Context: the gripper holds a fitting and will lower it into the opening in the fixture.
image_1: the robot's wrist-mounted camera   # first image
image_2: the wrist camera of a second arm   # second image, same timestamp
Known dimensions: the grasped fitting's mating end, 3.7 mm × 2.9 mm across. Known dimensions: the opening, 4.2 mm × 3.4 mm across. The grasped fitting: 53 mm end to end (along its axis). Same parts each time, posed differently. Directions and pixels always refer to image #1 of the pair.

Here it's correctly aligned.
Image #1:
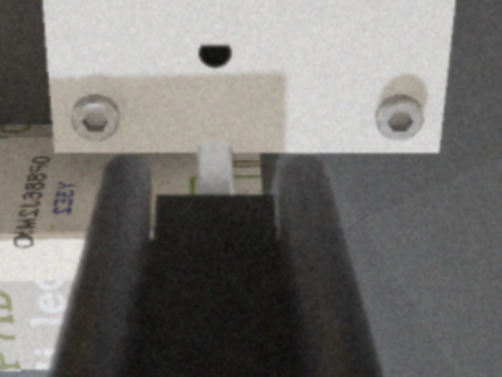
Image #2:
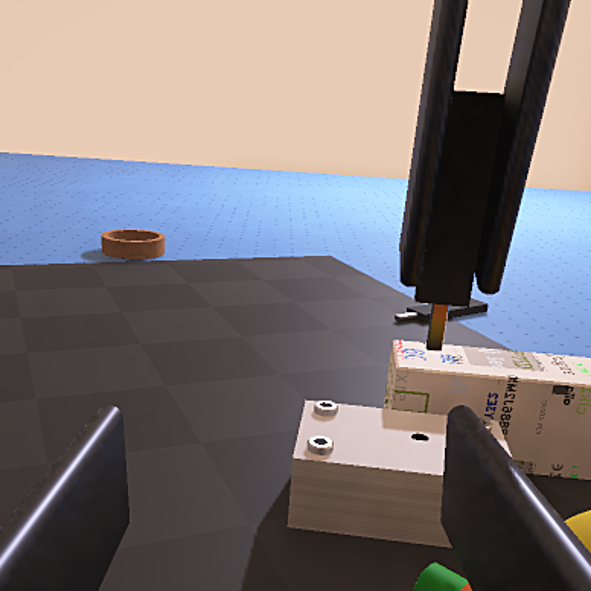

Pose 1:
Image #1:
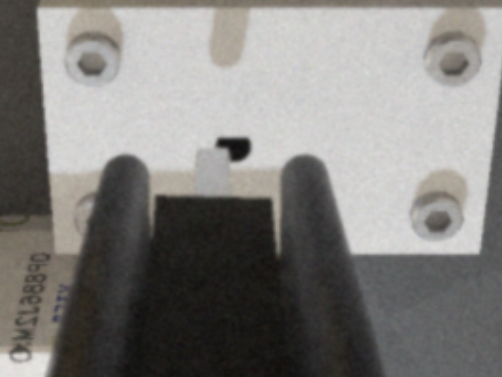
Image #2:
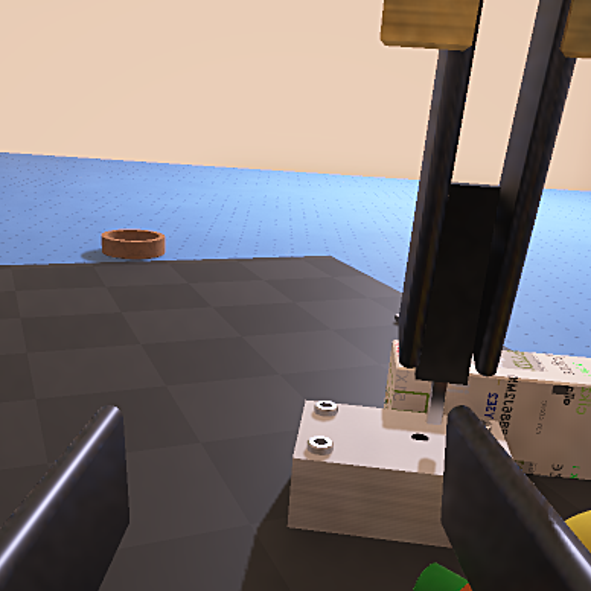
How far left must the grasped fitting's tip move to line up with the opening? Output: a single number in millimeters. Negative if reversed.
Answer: -2

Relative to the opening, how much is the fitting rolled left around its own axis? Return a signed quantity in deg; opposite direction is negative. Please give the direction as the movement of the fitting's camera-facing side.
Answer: -2
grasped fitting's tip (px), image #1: (212, 156)
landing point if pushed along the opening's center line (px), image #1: (212, 132)
